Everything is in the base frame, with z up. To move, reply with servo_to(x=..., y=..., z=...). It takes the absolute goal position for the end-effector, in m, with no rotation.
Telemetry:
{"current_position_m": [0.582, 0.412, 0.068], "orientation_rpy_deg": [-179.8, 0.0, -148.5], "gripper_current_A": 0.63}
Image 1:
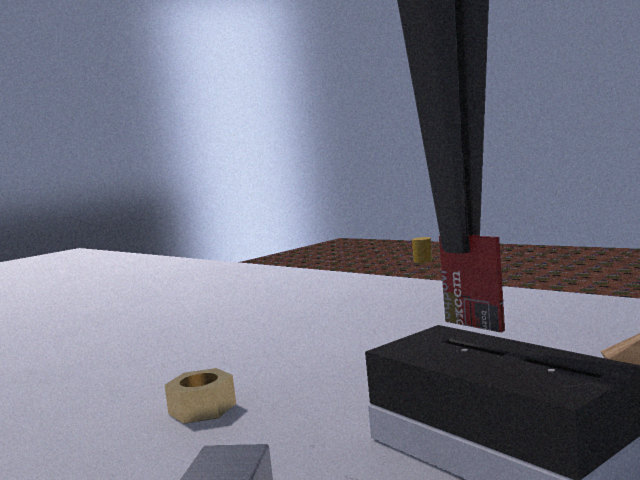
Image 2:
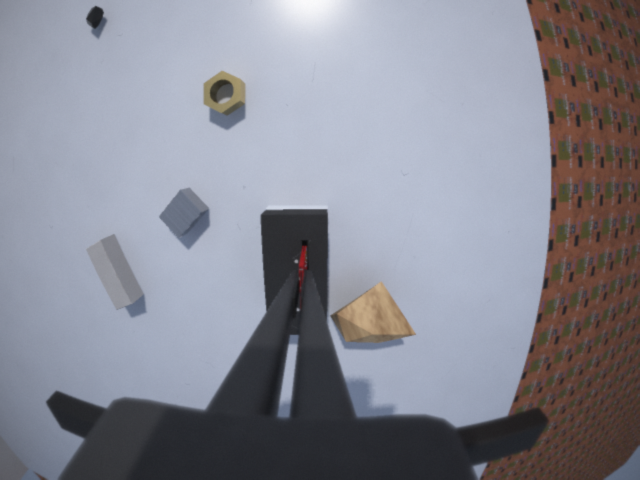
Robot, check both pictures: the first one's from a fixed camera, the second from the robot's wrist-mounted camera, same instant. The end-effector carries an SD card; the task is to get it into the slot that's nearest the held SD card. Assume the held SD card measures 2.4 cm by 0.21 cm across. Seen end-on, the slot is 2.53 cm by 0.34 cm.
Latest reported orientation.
[-179.8, 0.0, -148.5]
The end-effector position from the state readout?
[0.582, 0.412, 0.068]
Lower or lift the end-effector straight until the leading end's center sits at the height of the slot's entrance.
servo_to(x=0.582, y=0.412, z=0.061)
